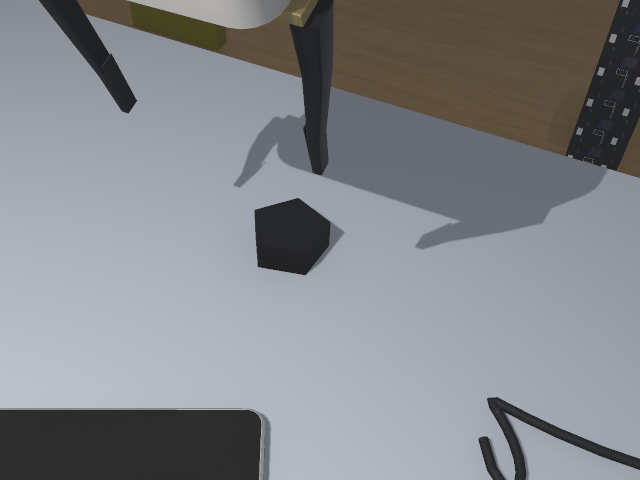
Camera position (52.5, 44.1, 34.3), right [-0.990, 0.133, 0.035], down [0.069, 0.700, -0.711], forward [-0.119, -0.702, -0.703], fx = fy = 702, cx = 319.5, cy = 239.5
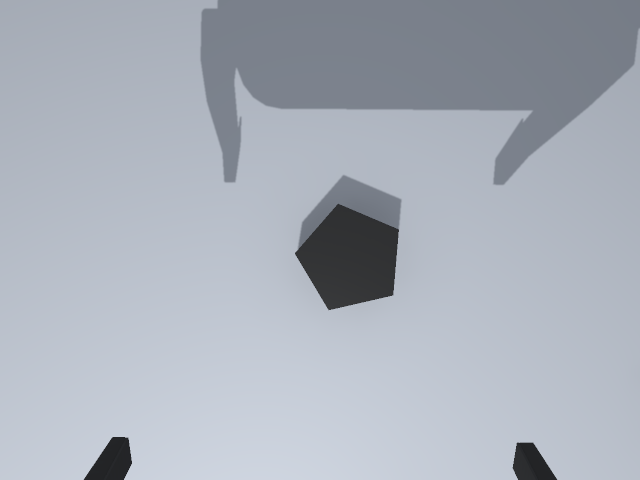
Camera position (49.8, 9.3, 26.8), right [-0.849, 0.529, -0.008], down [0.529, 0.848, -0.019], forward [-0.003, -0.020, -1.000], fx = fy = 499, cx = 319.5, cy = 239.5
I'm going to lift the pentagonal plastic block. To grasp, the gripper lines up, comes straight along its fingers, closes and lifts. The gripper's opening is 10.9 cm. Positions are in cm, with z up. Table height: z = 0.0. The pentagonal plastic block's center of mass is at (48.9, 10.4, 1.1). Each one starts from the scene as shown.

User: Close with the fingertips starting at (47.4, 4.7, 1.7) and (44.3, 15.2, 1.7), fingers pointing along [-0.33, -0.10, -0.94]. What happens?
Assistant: A finger catches its edge, and pushes it aside.

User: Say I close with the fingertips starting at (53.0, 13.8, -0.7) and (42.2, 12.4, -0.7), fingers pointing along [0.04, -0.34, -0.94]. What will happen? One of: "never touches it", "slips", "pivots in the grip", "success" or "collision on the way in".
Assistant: collision on the way in

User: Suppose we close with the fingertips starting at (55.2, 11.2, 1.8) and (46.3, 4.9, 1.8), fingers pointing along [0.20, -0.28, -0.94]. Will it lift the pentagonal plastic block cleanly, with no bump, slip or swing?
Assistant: No

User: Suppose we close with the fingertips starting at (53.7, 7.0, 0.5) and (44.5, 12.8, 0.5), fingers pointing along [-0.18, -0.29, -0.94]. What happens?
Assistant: It's held firmly, and lifts cleanly.

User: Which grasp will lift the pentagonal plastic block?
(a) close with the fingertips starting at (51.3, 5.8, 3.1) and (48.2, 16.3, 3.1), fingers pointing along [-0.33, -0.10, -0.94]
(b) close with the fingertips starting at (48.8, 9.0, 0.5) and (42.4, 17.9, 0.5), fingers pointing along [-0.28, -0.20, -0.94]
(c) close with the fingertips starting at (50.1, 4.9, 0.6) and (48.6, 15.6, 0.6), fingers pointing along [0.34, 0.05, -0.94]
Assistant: (c)

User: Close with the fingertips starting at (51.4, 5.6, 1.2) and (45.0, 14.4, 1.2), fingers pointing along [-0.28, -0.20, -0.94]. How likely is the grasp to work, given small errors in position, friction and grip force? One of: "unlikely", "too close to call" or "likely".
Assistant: likely

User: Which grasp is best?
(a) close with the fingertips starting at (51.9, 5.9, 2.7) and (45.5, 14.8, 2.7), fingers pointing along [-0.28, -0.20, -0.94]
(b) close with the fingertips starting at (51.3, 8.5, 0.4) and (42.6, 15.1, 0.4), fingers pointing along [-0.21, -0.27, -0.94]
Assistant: (b)
